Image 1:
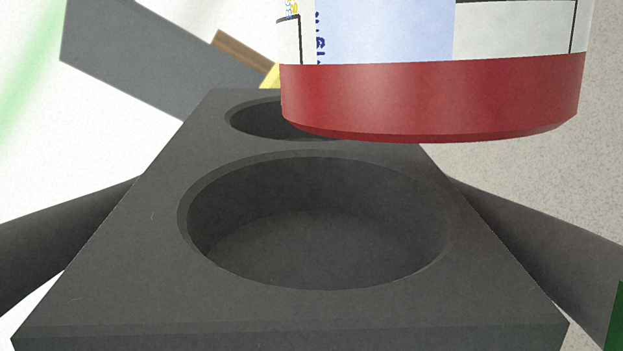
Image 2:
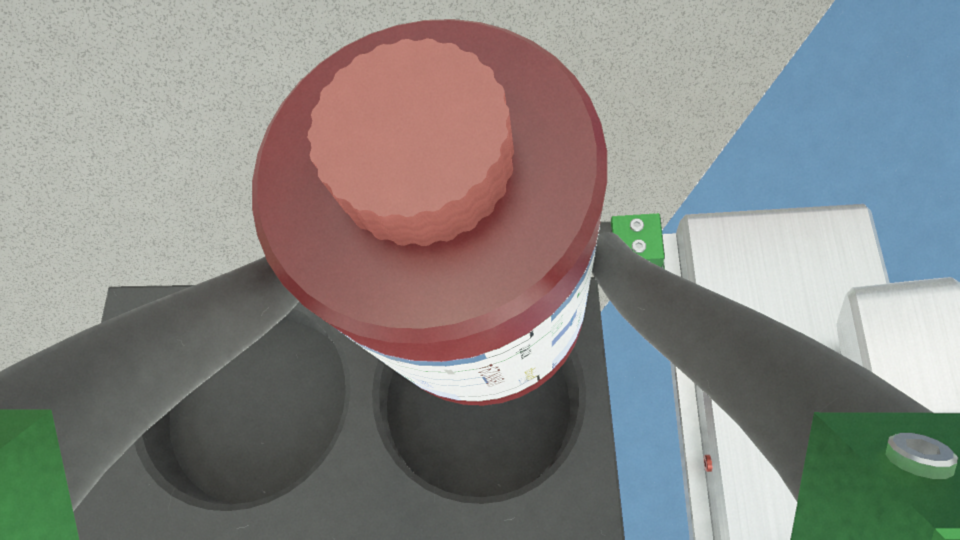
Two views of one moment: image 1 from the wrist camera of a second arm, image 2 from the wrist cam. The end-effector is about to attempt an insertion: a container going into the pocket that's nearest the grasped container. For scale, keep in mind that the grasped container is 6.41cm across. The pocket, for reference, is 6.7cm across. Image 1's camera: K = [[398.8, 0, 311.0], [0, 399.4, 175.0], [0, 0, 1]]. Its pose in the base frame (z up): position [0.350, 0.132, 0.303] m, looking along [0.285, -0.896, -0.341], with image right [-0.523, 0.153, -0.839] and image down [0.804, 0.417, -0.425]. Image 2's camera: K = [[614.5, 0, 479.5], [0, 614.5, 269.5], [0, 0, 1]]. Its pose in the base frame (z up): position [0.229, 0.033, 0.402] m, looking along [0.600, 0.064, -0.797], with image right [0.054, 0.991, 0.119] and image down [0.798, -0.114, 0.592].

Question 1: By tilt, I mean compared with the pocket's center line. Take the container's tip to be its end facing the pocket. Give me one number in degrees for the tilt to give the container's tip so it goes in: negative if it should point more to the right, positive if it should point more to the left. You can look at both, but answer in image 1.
+5°
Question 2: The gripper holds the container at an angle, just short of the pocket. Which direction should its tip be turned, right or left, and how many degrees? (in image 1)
Left, 5 degrees
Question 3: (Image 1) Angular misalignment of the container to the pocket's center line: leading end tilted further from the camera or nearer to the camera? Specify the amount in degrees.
7° nearer
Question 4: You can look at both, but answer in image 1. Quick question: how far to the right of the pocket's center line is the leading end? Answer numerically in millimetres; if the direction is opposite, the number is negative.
22.6
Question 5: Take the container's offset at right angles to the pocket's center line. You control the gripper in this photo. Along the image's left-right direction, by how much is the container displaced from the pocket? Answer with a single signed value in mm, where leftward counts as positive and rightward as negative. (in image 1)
-22.6 mm
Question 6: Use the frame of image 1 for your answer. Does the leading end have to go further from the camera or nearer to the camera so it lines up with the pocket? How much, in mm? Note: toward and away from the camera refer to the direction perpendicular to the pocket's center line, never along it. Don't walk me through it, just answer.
4.0 mm nearer
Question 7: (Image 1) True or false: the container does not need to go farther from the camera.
True
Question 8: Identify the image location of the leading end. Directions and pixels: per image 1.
(416, 115)
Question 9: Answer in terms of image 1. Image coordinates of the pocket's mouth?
(318, 197)
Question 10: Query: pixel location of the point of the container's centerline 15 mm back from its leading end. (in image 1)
(418, 49)
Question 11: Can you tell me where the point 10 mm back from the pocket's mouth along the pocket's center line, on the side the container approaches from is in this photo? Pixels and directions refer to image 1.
(319, 162)
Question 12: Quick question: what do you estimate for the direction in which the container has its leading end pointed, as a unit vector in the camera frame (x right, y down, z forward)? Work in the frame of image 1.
[0.05, 0.95, 0.30]
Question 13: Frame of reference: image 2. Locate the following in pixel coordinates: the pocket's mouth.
(479, 389)
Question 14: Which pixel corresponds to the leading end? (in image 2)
(480, 301)
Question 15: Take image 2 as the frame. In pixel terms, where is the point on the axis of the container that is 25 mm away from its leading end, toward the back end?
(470, 276)
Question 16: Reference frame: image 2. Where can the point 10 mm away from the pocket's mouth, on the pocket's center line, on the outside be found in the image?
(479, 383)
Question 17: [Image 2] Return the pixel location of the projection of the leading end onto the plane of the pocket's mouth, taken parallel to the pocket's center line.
(479, 323)
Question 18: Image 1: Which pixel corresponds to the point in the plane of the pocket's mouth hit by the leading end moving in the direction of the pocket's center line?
(405, 198)
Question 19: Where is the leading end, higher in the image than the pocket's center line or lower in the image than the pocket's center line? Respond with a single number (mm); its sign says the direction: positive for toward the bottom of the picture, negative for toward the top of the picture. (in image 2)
-22.9
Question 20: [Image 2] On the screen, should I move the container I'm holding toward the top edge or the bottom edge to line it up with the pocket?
bottom
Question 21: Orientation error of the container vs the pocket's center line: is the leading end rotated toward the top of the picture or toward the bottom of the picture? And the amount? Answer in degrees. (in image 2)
3° up
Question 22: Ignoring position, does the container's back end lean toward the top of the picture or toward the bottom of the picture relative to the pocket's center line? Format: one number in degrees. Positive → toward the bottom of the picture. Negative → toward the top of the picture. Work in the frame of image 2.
3
